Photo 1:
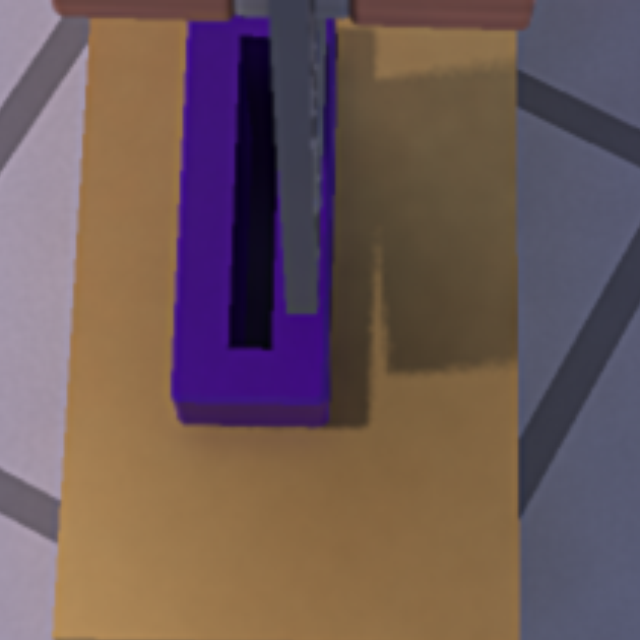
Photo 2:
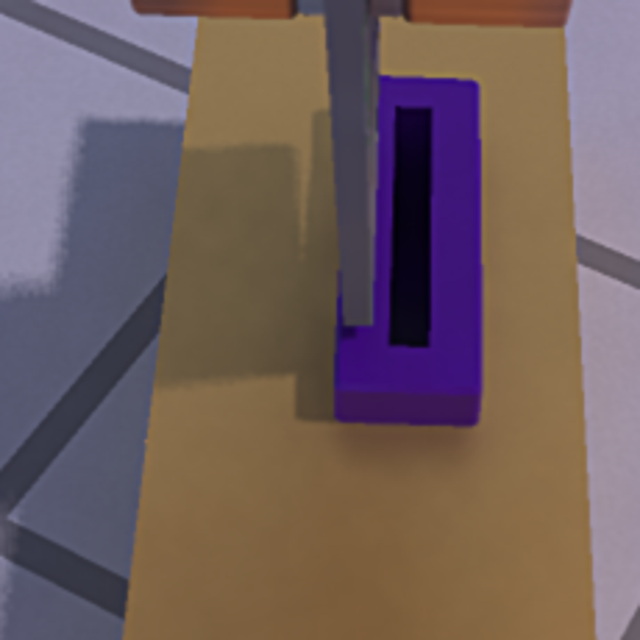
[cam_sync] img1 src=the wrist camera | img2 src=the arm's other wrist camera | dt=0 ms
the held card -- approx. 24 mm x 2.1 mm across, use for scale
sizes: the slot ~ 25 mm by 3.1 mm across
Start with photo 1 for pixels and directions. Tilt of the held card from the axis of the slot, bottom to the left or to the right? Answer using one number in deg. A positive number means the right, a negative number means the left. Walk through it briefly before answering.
Bottom at (306, 170)
10 mm back along its center line: (303, 64)
If it were straight, that would be at (300, 81)
The difference has a component of 4.5 px to the right
At about 15.58 px/mm, that's 4.5 / 15.58 = 0.3 mm
Its rear end leans asin(0.3 / 10) = 2° that way, so its bottom points to the left
Final answer: -2
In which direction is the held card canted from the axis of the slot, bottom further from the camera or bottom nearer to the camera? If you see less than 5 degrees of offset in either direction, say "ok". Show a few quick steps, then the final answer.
If it were straight, the held card would be seen about 32° from end-on
It's seen about 40° from end-on
Its rear end leans 40 - 32 = 8° further from the camera, so its bottom points nearer to the camera
Final answer: nearer
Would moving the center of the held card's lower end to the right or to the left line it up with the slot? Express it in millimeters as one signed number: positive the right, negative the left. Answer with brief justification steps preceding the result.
Bottom at (306, 170), slot at (255, 188)
Gap along the axis ≈ 2.7 mm
Pushed straight in, it lands at (308, 191)
Its miss has a component of 52.5 px to the right
Scale that way ≈ 13.9 px/mm
Offset = 52.5 / 13.9 = 3.8 mm
Final answer: -3.8
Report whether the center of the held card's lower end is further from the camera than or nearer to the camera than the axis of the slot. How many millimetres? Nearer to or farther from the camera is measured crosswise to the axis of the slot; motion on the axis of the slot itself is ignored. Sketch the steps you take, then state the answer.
Photo 1: bottom at (306, 170), slot at (255, 188)
Photo 2: bottom at (362, 191), slot at (411, 220)
Let g be the gap along the axis, d the offset away from photo 1's camera, and s the offset to the right in photo 1
s ≈ 3.8 mm
In photo 1 it looks 0.8 mm out along the axis: 0.53 g + 0.85 d - 0.03 s = 0.8
In photo 2 it looks 2.0 mm out along the axis: 0.7 g - 0.71 d - 0.09 s = 2.0
Solving: g = 2.7 mm, d = -0.6 mm
Final answer: nearer, 0.6 mm
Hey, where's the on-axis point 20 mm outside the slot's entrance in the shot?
(231, 2)
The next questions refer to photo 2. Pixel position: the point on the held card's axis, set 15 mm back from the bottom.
(357, 43)
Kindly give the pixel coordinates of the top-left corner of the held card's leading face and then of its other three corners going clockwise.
(353, 65), (380, 66), (372, 327), (343, 326)
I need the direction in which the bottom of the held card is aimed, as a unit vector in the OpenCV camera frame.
[-0.03, 0.34, 0.94]
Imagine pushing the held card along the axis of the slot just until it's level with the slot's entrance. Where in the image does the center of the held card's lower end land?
(362, 217)
